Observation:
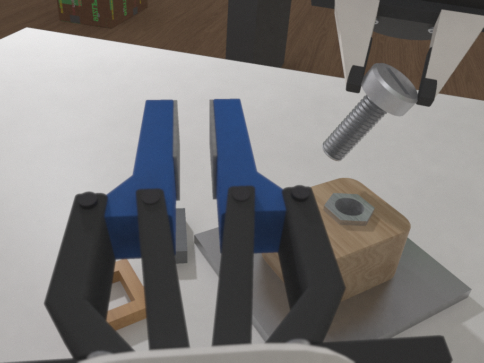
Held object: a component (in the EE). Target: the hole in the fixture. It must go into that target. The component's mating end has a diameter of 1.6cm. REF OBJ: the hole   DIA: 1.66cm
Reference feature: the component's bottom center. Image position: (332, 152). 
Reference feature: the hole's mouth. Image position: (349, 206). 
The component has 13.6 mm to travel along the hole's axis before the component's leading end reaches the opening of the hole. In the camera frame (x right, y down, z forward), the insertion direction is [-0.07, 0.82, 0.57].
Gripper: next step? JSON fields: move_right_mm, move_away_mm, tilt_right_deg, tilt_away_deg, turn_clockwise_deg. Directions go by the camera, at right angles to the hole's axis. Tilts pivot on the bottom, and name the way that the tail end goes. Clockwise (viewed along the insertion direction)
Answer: {"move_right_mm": 16.6, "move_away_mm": -32.8, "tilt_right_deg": -27, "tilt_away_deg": 3, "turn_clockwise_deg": 0}
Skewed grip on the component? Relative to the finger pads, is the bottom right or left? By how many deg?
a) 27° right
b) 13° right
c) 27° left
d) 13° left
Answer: c
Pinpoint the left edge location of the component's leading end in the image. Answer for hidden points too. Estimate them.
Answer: (322, 145)
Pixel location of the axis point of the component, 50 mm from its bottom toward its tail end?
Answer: (386, 92)
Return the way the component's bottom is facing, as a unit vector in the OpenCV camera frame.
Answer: [-0.48, 0.61, 0.63]
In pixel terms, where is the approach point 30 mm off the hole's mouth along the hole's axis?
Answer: (360, 161)
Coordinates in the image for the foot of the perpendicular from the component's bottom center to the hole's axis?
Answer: (354, 186)
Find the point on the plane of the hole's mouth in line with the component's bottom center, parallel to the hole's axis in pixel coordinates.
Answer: (328, 170)
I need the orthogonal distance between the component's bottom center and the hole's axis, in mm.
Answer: 36.8 mm
